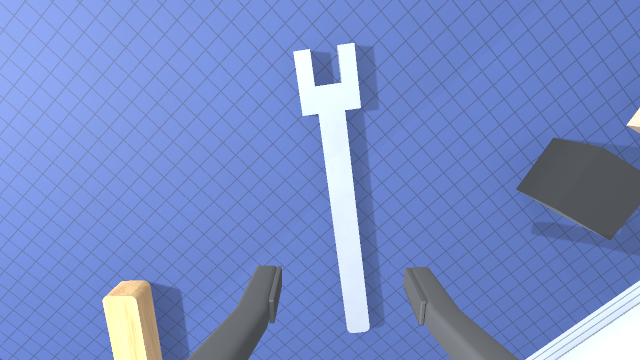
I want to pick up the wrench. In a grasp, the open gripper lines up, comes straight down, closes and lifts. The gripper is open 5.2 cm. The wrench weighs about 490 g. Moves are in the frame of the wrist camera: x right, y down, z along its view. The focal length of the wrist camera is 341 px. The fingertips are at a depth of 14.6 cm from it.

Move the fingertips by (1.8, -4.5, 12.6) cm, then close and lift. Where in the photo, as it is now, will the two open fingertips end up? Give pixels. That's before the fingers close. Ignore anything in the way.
(321, 174) and (387, 175)

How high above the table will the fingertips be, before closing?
0.6 cm

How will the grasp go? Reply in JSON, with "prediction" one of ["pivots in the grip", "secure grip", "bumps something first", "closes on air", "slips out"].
{"prediction": "secure grip"}
